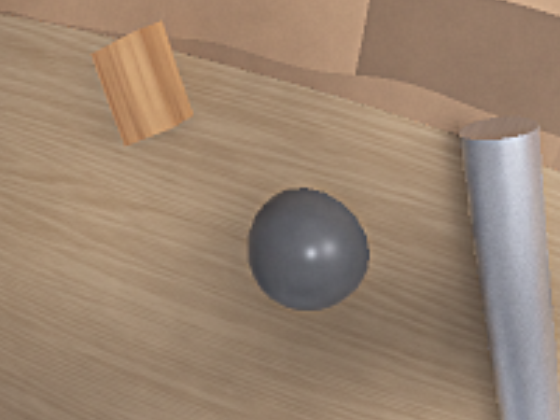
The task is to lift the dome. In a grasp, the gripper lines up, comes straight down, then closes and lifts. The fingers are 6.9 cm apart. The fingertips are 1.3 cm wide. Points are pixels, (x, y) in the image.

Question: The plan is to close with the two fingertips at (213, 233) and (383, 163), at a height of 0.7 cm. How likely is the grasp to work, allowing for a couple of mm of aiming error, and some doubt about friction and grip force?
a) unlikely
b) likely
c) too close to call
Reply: c
